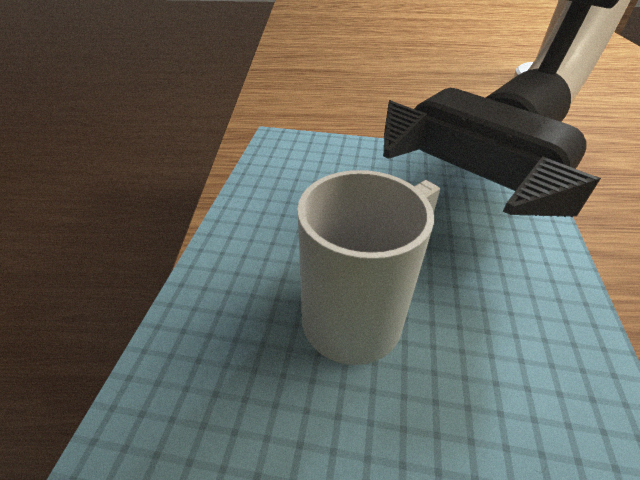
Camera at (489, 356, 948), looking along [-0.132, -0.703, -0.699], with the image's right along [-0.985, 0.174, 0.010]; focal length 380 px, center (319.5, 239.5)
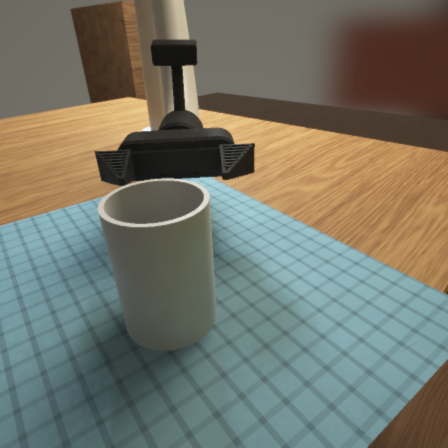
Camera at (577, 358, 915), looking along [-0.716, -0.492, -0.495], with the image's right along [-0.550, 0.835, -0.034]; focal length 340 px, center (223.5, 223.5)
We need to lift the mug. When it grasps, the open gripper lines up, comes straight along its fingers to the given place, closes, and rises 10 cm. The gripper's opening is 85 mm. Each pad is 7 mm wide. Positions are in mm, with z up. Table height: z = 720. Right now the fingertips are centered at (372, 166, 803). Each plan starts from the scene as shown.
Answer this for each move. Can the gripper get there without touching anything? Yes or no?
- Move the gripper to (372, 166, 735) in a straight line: No
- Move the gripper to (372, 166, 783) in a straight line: Yes
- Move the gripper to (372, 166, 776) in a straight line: Yes
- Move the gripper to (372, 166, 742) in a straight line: No
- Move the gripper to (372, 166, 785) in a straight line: Yes
